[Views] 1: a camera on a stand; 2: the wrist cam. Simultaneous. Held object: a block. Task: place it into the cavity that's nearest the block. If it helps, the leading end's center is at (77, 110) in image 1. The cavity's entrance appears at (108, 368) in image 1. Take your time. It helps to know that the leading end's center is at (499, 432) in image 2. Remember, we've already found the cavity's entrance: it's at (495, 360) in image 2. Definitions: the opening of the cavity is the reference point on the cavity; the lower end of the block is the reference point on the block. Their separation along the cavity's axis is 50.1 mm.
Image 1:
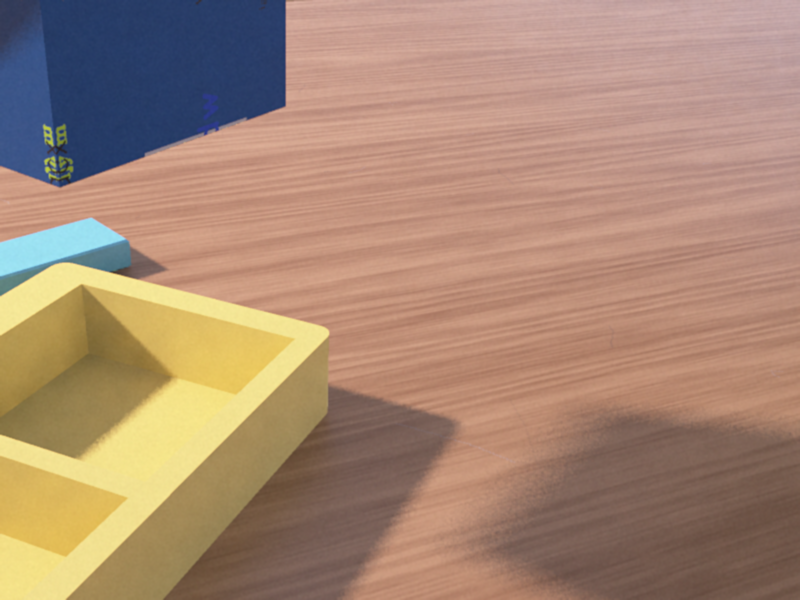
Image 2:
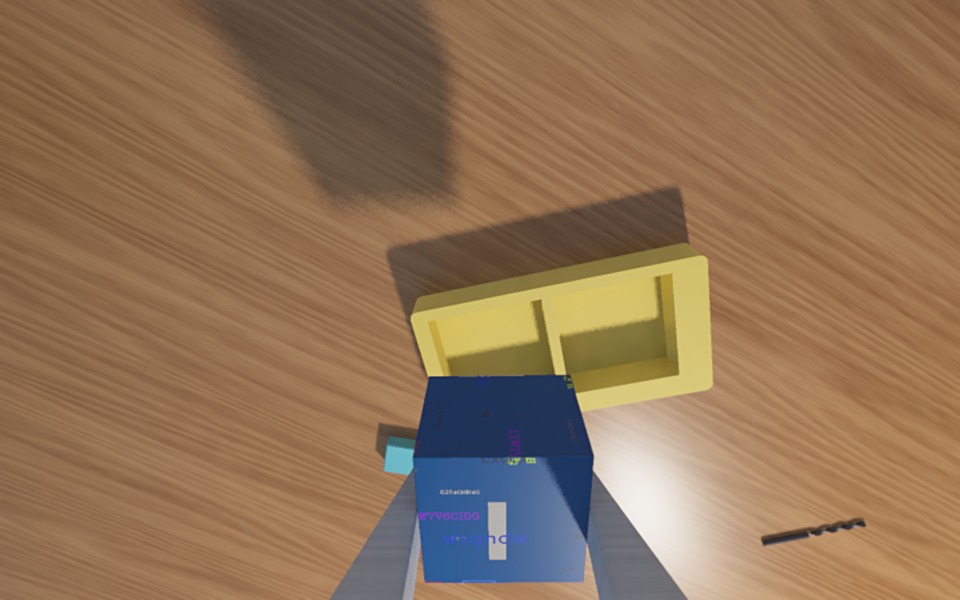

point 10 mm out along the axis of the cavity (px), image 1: (104, 321)
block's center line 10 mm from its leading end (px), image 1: (71, 50)
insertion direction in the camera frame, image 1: [-0.05, 0.88, 0.47]
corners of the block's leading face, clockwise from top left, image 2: (428, 375), (570, 374), (563, 483), (437, 484)
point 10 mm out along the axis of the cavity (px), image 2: (496, 371)
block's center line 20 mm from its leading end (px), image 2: (501, 471)
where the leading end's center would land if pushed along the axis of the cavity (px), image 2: (497, 362)
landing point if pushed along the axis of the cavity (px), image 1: (101, 366)

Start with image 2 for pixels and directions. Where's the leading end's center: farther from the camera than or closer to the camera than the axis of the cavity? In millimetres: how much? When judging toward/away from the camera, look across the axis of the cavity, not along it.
1.4 mm farther

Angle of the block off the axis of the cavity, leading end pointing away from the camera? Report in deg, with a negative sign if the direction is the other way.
0

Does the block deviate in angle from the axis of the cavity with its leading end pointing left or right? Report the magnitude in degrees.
0 degrees

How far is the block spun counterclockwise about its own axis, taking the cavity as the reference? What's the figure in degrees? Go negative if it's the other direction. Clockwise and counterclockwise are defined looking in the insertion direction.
-11

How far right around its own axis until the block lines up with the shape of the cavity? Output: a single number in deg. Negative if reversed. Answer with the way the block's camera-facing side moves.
-11

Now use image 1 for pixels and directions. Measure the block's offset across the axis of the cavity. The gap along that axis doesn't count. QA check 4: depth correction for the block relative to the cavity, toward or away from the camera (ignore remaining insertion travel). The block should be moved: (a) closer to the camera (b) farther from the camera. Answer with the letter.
a
